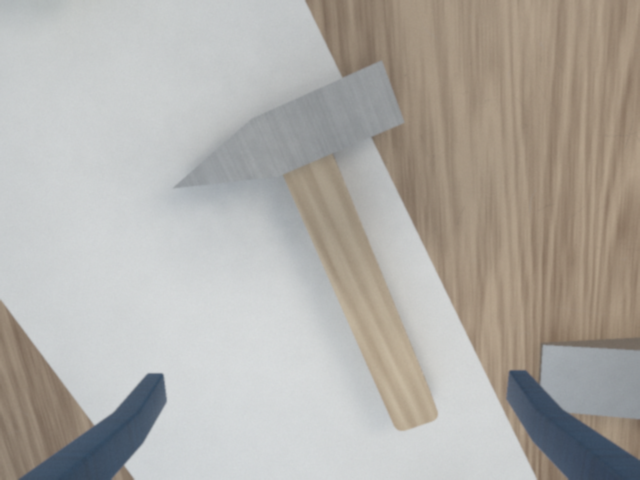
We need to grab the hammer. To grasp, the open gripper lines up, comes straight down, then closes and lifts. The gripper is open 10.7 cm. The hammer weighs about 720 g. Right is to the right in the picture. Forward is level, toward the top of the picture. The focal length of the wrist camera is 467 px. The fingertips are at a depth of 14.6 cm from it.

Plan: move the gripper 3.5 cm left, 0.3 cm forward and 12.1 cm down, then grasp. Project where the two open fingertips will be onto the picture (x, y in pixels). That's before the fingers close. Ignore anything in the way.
(176, 261) and (365, 258)

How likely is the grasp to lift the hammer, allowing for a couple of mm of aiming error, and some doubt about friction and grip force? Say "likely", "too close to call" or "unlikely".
unlikely

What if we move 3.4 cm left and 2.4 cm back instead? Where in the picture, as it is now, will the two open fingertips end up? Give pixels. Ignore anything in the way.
(69, 451) and (393, 450)

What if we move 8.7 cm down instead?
(225, 288) and (442, 285)

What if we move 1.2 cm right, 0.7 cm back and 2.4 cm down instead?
(222, 367) and (515, 364)

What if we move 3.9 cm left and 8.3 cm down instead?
(144, 290) and (363, 287)
